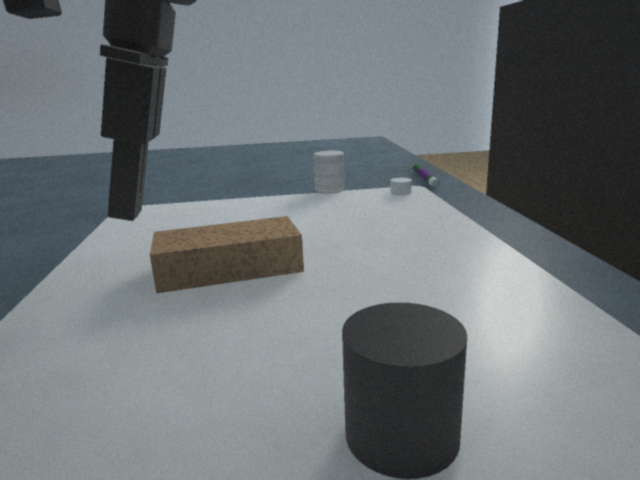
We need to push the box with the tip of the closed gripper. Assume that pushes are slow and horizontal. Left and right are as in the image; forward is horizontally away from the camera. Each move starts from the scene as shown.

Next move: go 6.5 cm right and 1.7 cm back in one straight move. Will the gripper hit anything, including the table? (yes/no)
no

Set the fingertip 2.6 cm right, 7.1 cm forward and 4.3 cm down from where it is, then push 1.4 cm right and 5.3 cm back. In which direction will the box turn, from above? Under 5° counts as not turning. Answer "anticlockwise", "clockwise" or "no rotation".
anticlockwise

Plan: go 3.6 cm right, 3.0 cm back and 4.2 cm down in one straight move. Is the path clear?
No

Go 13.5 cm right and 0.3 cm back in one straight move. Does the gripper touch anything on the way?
No.

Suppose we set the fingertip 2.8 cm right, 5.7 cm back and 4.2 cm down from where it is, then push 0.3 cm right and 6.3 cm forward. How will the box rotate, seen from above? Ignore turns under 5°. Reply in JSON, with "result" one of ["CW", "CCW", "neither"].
{"result": "CW"}

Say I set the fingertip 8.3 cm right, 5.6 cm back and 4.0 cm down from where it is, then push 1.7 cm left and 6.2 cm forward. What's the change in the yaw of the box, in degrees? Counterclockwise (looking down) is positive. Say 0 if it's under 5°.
0
